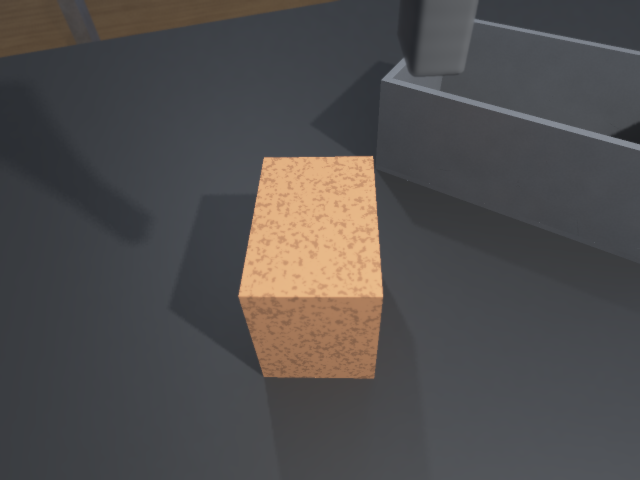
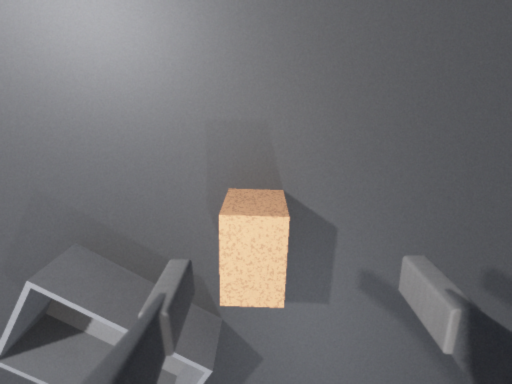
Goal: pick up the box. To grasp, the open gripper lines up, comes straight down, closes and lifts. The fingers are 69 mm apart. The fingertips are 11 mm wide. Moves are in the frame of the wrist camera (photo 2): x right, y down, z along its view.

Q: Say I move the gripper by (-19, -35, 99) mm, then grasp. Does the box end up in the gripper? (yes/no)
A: no

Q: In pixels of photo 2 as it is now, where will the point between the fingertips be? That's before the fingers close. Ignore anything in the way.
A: (247, 181)
